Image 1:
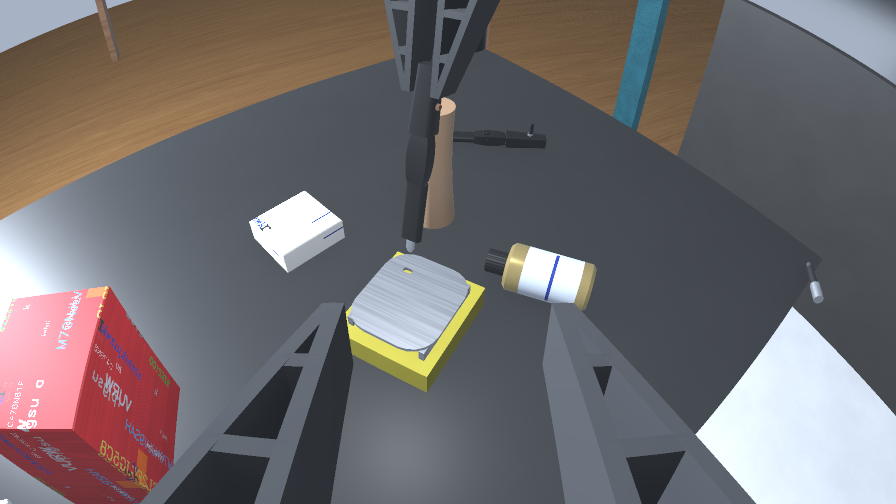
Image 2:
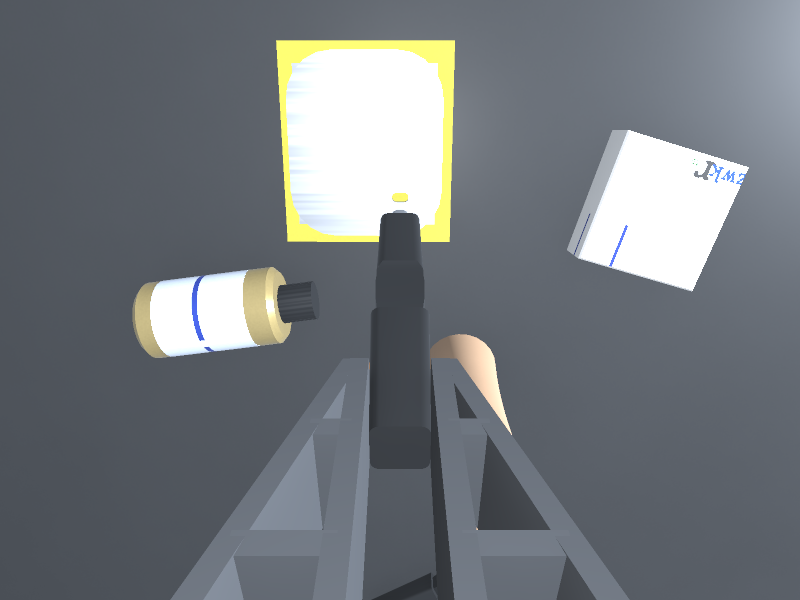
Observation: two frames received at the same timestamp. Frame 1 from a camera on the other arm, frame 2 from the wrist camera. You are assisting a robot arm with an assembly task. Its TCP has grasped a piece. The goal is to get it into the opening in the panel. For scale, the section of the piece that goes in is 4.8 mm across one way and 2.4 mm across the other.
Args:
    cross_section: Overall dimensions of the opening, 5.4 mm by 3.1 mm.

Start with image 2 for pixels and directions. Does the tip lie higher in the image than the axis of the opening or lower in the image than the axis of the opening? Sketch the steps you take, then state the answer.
Tip at (400, 210), opening at (400, 197)
Gap along the axis ≈ 12.0 mm
Pushed straight in, it lands at (400, 205)
Its miss has a component of 8.4 px toward the bottom of the picture
Scale that way ≈ 3.11 px/mm
Offset = 8.4 / 3.11 = 2.7 mm
=> lower
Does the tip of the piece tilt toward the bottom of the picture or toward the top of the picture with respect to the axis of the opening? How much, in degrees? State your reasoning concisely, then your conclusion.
Tip at (400, 210)
50 mm back along its center line: (400, 292)
If it were straight, that would be at (397, 242)
The difference has a component of 51.3 px toward the bottom of the picture
At about 4.36 px/mm, that's 51.3 / 4.36 = 11.8 mm
Its back end leans asin(11.8 / 50) = 14° that way, so its tip points toward the top of the picture
=> 14° up
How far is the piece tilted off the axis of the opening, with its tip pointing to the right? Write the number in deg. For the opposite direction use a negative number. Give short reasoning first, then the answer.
Tip at (400, 210)
50 mm back along its center line: (400, 292)
If it were straight, that would be at (397, 242)
The difference has a component of 2.1 px to the right
At about 4.48 px/mm, that's 2.1 / 4.48 = 0.5 mm
Its back end leans asin(0.5 / 50) = 1° that way, so its tip points to the left
=> -1
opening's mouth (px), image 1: (407, 270)
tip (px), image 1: (409, 251)
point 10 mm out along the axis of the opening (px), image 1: (407, 257)
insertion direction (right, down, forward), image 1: [-0.03, 0.70, 0.71]
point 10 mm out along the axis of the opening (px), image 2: (400, 201)
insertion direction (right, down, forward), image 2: [0.01, -0.29, 0.96]
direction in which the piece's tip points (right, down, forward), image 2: [0.00, -0.51, 0.86]
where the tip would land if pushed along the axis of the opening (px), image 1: (410, 267)
